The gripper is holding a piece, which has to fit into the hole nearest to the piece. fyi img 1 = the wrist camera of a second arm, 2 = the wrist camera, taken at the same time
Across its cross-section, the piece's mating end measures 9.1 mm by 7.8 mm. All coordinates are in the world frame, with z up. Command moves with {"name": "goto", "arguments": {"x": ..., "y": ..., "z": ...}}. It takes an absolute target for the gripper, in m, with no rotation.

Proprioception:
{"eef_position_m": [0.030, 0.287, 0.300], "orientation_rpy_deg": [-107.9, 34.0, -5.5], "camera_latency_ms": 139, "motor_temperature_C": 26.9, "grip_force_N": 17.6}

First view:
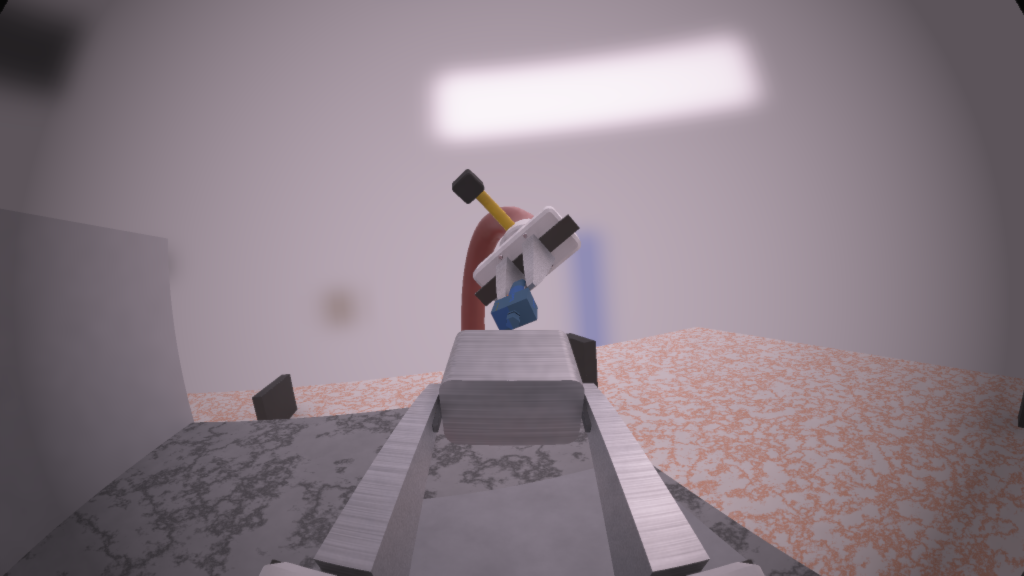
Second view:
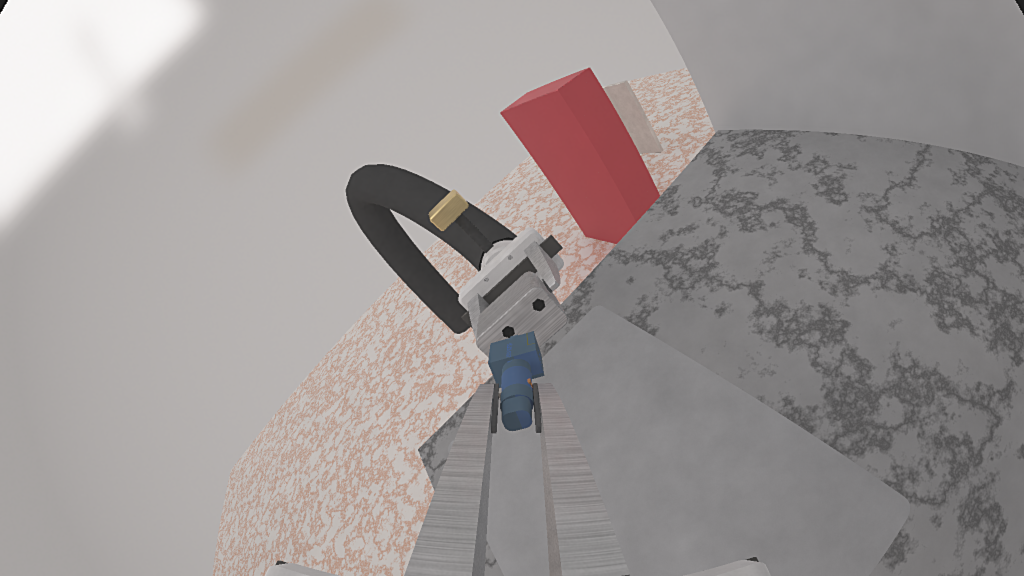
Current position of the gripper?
[0.030, 0.287, 0.300]
